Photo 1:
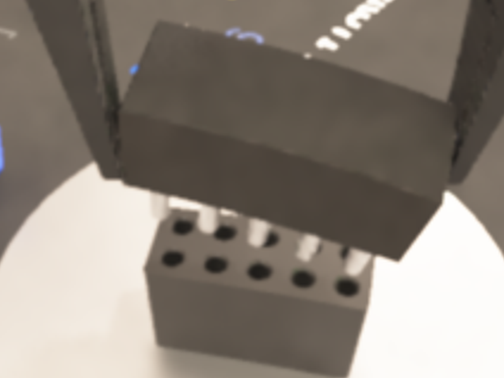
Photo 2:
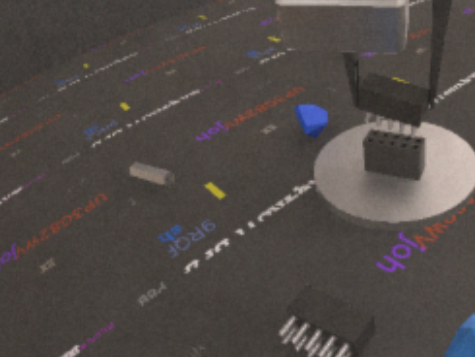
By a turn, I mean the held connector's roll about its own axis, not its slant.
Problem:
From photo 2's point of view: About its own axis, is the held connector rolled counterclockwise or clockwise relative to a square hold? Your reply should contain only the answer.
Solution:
clockwise

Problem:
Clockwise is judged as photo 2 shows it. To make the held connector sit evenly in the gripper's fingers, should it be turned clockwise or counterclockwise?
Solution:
counterclockwise
